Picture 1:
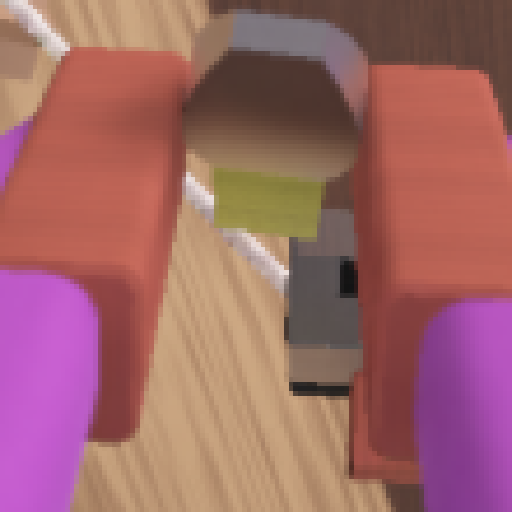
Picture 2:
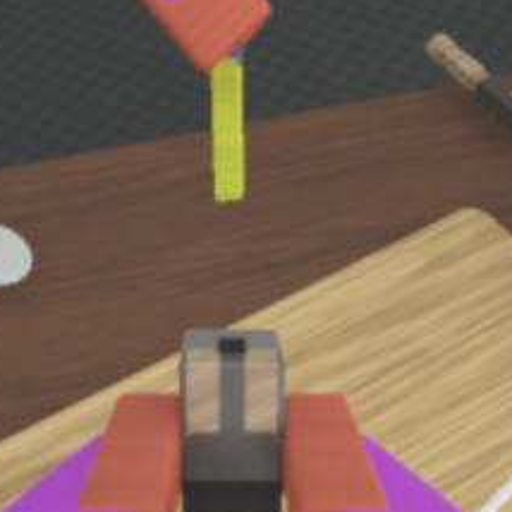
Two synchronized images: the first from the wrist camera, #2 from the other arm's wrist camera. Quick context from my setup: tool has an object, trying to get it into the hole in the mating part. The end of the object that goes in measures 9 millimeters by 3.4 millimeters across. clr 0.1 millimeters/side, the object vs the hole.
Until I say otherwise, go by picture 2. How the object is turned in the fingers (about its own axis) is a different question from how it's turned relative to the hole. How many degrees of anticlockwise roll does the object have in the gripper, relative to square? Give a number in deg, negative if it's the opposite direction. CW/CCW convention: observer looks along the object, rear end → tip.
-4

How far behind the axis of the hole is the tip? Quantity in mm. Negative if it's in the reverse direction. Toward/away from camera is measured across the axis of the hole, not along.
11.4

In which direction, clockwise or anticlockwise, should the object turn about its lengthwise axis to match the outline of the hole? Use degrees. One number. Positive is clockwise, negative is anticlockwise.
-4

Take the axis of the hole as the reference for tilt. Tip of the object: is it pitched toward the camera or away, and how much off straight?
Away, 3°

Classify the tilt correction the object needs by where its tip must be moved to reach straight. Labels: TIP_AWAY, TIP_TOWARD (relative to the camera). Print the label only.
TIP_TOWARD

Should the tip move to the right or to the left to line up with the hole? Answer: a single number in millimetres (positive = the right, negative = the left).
0.3
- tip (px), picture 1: (267, 216)
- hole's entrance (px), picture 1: (386, 279)
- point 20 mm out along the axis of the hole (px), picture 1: (395, 218)
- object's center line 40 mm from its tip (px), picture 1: (277, 46)
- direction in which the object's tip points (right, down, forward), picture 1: [-0.02, 0.33, 0.94]
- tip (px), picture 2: (229, 196)
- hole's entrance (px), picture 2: (232, 344)
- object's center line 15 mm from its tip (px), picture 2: (227, 87)
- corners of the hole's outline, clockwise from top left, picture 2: (219, 337), (244, 337), (245, 353), (218, 353)
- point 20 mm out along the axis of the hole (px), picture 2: (232, 200)
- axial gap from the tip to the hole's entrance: 19.7 mm
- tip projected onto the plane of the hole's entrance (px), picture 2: (229, 326)
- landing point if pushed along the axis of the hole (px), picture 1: (272, 277)
